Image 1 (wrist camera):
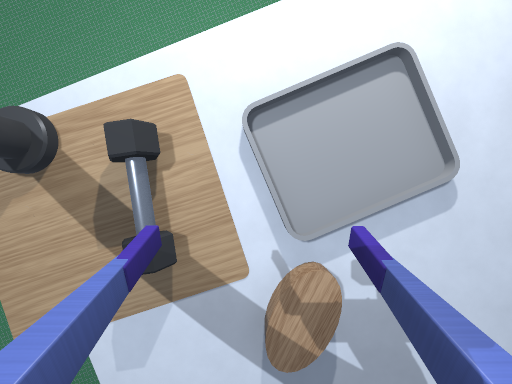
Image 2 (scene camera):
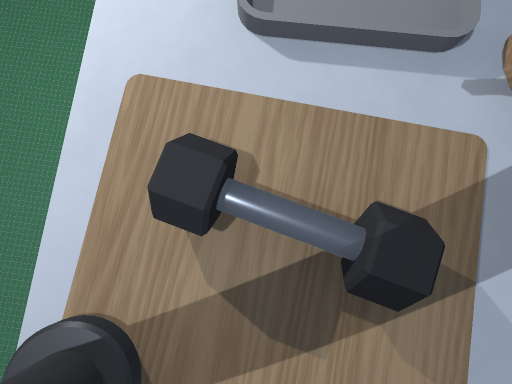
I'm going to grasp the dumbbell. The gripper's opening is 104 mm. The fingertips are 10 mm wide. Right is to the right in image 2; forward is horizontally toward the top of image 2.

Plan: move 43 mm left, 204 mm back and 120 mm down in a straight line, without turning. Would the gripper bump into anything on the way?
No.
